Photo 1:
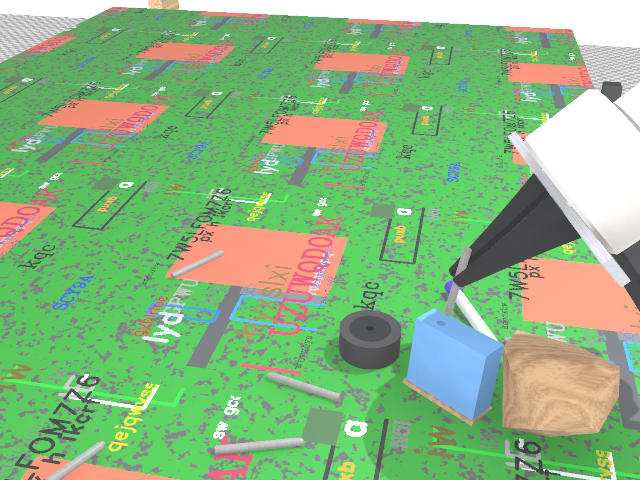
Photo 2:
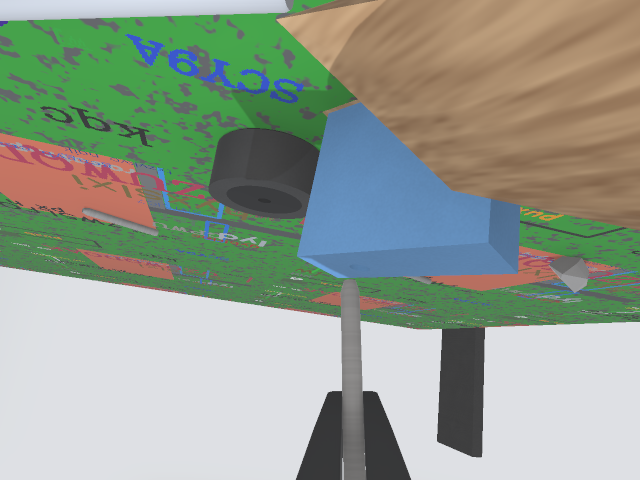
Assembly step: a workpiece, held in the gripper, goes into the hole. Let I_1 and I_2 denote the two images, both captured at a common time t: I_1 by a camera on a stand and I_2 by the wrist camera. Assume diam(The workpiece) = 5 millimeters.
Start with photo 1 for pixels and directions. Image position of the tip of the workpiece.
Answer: (447, 314)
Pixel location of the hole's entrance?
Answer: (441, 323)
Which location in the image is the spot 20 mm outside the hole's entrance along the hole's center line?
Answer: (446, 296)
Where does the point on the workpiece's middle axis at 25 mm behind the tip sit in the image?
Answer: (456, 285)
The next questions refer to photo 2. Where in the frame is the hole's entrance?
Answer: (359, 268)
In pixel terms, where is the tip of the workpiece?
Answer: (349, 281)
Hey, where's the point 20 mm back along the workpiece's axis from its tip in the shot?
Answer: (351, 357)
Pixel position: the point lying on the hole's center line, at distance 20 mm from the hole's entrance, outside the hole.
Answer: (347, 339)
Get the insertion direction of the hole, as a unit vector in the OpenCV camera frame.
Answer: [0.19, -0.92, 0.33]
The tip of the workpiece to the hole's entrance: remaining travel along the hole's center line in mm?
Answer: 5.2 mm
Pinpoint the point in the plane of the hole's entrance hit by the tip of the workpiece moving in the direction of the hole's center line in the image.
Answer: (352, 262)
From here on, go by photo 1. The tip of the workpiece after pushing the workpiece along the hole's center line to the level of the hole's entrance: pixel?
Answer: (446, 321)
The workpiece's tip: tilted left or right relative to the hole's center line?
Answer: left
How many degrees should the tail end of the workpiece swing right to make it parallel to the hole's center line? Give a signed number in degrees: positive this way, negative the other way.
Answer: -5
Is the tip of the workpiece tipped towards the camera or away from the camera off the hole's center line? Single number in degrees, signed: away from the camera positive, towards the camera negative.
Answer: 10
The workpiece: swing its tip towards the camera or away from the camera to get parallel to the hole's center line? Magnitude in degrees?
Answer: 10° towards
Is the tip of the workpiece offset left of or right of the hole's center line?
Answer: right
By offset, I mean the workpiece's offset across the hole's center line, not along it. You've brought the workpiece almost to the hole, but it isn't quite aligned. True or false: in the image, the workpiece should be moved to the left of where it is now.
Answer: True
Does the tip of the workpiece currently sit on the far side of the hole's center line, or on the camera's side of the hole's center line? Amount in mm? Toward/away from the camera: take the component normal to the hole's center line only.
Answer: 3.3 mm to the far side
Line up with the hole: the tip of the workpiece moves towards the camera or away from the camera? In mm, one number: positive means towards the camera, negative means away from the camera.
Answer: 3.3
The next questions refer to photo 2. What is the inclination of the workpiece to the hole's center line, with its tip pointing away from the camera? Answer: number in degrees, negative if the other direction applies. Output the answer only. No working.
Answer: 1
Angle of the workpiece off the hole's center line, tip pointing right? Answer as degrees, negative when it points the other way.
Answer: -11
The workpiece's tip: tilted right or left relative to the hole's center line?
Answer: left
